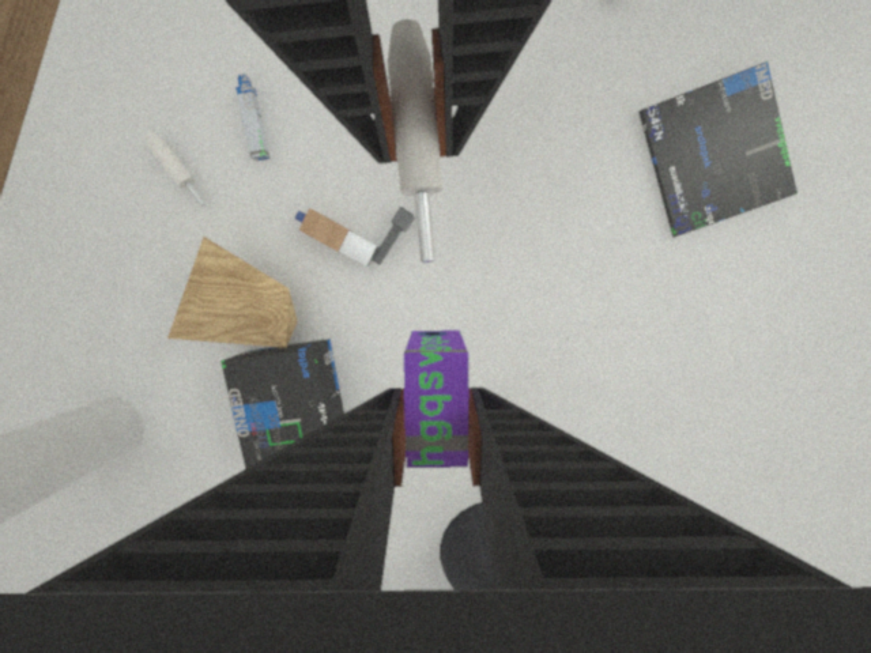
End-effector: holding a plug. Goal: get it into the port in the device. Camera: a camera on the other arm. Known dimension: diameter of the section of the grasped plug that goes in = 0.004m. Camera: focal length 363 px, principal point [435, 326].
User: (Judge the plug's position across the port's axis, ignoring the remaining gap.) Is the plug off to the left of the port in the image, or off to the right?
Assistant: It's off to the left.
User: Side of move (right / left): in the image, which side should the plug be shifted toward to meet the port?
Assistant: Right
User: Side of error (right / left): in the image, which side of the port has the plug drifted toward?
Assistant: Left
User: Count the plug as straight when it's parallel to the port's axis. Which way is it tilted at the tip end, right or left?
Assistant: right
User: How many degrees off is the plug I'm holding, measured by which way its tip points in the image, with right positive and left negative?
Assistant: 5°
